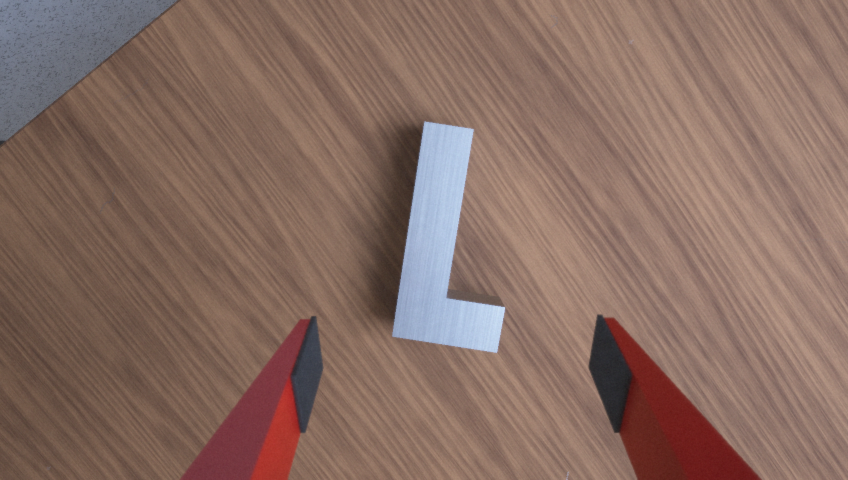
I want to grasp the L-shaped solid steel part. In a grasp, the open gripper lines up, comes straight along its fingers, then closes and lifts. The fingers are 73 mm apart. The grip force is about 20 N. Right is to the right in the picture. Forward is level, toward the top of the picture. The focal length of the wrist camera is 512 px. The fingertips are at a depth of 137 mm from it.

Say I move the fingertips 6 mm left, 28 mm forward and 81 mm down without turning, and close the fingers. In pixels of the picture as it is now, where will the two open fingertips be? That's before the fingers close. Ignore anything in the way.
[347, 215] and [521, 213]

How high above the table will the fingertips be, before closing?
20 mm

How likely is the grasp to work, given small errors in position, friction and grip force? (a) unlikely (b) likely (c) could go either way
c

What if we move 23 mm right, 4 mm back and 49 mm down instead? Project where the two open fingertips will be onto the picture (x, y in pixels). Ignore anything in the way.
[413, 309] and [615, 308]

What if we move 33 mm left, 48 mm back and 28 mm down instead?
[244, 453] and [461, 453]

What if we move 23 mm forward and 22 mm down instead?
[334, 247] and [573, 245]

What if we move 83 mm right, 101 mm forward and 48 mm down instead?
[591, 6] and [812, 2]

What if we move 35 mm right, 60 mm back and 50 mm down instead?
[446, 451] and [639, 451]

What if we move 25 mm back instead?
[322, 428] and [588, 428]

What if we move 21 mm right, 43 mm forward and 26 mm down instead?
[401, 181] and [639, 179]
